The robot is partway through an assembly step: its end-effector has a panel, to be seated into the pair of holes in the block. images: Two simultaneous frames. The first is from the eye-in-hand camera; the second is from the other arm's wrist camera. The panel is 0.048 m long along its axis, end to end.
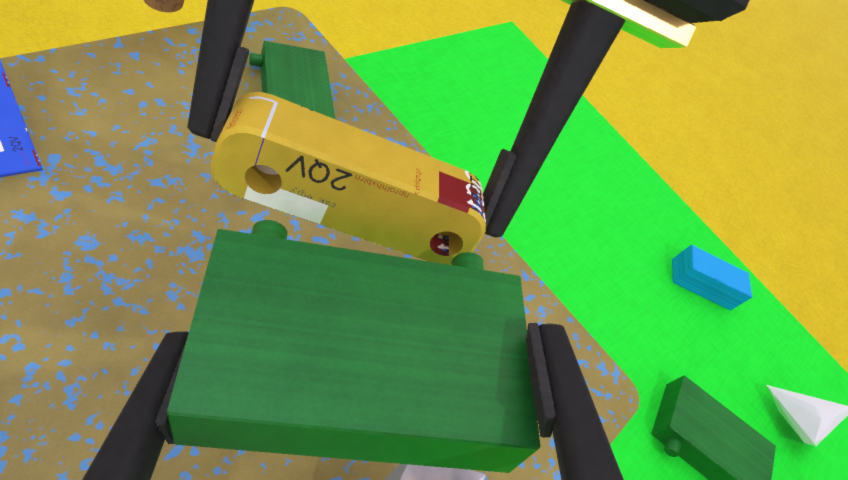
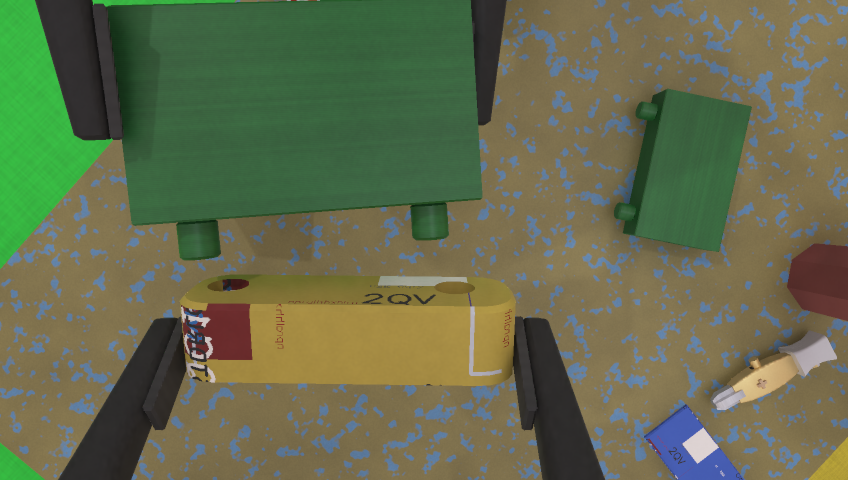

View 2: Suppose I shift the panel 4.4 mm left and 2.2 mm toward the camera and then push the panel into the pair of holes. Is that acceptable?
No. That move goes the wrong way. Tilt the panel's rear end 3.1° right and 8.9° toward the camera, pivoting on its leading end. Roll it 9.9° clockwise, as seen from its rear end. Move the panel 4.4 mm right and 2.2 mm toward the camera. Then guide it straight in.
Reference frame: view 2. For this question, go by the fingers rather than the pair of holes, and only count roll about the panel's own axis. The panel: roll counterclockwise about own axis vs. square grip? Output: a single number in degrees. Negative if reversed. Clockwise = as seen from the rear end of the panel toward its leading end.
-16.3
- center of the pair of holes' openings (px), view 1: [358, 213]
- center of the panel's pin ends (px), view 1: [372, 245]
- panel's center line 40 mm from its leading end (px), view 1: [360, 407]
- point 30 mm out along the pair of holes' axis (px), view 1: [345, 307]
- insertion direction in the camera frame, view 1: [0.02, -0.68, 0.73]
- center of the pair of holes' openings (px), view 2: [341, 286]
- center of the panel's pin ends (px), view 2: [319, 248]
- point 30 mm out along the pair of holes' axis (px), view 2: [337, 141]
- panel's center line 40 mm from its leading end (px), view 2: [302, 52]
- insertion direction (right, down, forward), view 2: [-0.01, 0.97, 0.24]
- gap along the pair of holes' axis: 7.8 mm
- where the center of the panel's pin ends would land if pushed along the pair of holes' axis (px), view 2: [320, 283]
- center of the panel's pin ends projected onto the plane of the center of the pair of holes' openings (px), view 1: [374, 223]
